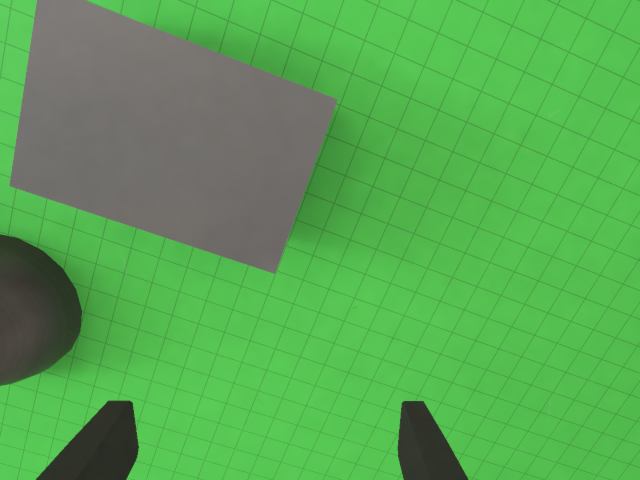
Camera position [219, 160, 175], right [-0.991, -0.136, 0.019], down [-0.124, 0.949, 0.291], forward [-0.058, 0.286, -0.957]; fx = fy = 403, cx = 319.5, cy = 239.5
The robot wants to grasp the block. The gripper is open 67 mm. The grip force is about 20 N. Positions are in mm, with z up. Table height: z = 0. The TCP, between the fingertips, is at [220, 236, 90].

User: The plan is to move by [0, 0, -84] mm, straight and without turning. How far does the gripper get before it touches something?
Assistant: All the way

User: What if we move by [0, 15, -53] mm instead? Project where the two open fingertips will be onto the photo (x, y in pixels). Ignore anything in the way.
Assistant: [192, 358] and [364, 359]
